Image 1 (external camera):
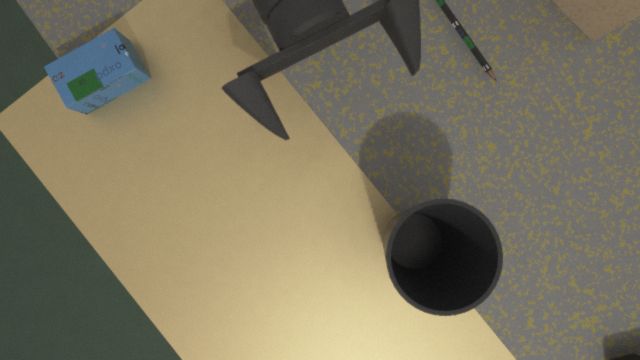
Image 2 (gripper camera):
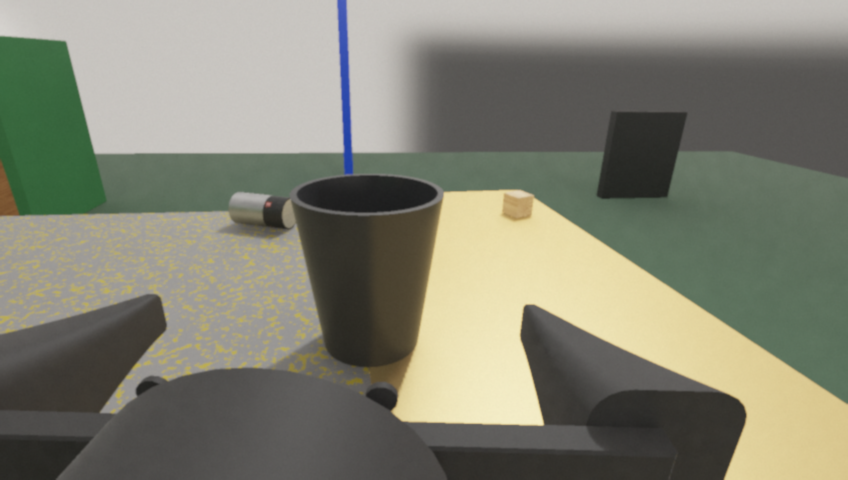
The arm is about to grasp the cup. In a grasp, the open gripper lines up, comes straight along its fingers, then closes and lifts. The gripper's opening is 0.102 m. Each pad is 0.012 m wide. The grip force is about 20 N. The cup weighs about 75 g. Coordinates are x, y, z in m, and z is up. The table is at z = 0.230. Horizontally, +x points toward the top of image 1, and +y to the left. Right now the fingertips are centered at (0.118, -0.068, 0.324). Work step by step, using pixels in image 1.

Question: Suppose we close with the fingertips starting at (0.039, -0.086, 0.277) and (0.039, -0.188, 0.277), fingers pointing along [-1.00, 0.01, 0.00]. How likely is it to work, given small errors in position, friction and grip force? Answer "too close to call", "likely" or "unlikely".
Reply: Open fingertips: (368, 210) and (490, 211)
Their height above the table: 0.047 m
Way in: clear.
The fingers overlap it by 0.006 m from their tips.
They only catch its edge, so the first finger pushes it aside.
Answer: unlikely
